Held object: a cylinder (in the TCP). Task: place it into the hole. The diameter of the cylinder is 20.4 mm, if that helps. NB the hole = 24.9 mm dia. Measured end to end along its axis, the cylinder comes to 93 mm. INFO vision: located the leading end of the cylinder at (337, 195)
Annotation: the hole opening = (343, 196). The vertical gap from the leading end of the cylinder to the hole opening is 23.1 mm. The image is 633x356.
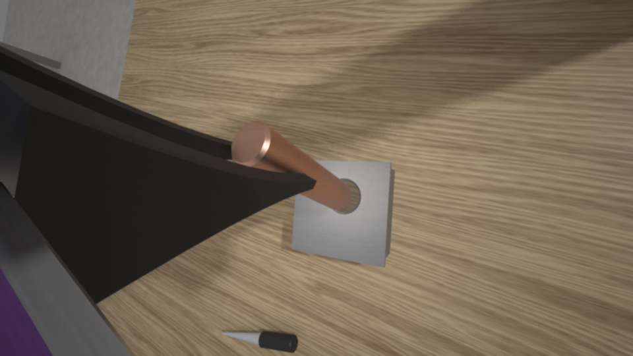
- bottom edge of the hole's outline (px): (344, 212)
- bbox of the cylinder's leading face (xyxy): [326, 183, 349, 207]
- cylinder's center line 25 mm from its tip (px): (322, 186)
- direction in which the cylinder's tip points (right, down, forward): [0.46, 0.29, 0.84]
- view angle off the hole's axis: 20.4 degrees
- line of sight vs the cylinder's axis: 26.7 degrees
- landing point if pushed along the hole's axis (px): (348, 195)
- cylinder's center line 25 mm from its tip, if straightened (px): (323, 196)
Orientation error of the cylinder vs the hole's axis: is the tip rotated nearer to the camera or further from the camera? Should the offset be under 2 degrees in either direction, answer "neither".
neither
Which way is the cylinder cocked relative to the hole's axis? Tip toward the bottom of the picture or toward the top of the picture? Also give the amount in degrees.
down, 13.7 degrees
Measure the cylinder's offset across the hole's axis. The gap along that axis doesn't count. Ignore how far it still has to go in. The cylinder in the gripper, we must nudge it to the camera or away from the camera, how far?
Away from the camera, 4 mm.
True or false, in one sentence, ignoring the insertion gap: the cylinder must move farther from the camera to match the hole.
True, it must move farther from the camera.
